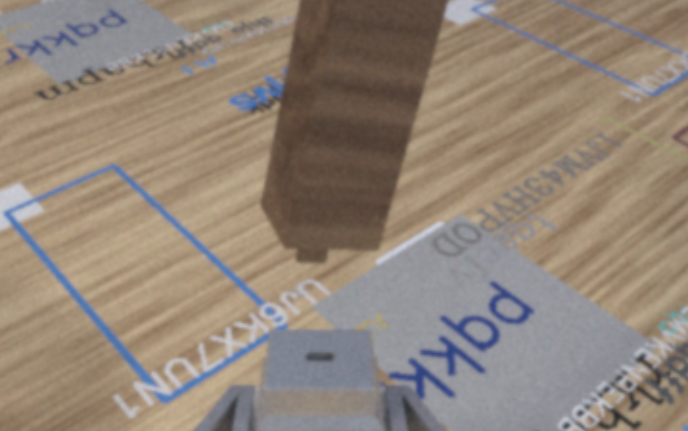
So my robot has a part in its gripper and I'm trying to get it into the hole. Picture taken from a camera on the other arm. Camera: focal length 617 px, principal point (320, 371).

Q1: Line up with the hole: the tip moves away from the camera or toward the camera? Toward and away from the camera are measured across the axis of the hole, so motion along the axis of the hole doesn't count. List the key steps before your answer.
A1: Tip at (310, 260), hole at (320, 356)
Gap along the axis ≈ 19.4 mm
Pushed straight in, it lands at (311, 369)
Its miss has a component of 13.0 px toward the camera
Scale that way ≈ 4.42 px/mm
Offset = 13.0 / 4.42 = 2.9 mm
Final answer: Away
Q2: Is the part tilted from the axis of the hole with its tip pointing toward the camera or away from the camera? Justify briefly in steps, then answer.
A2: If it were straight, the part would be seen about 57° from end-on
It's seen about 61° from end-on
Its tail end leans 61 - 57 = 4° away from the camera, so its tip points toward the camera
Final answer: Toward
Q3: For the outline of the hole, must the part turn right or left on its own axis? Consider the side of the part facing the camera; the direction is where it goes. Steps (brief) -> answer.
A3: Across its tip, its midline runs from (295, 260) to (325, 261)
Matched to the hole, that would run from (294, 257) to (326, 263)
So it's rolled about 19° right
Final answer: Left
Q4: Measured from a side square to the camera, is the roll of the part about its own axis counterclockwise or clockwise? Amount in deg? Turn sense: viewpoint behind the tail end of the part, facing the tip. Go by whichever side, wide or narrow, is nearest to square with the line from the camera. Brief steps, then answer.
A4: Across its tip, its midline runs from (295, 260) to (325, 261)
Square to the camera, that would run from (294, 257) to (326, 264)
So it's rolled about 25° counterclockwise
Final answer: 25° counterclockwise
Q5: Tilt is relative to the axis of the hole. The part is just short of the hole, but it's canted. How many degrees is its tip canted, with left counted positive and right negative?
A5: +12°
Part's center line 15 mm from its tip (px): (337, 147)
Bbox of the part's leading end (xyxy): [295, 257, 325, 263]
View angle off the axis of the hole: 48°
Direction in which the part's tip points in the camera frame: [-0.21, 0.75, 0.62]
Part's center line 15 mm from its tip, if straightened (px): (309, 148)
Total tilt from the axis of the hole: 13°
